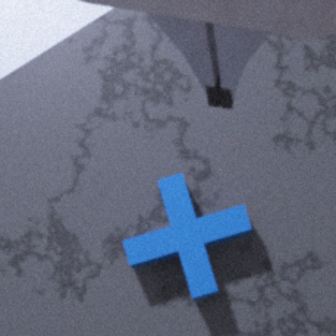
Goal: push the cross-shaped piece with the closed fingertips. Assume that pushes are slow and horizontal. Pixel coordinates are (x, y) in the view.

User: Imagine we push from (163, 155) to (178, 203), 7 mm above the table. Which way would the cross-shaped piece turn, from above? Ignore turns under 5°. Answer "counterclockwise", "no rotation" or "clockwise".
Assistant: no rotation
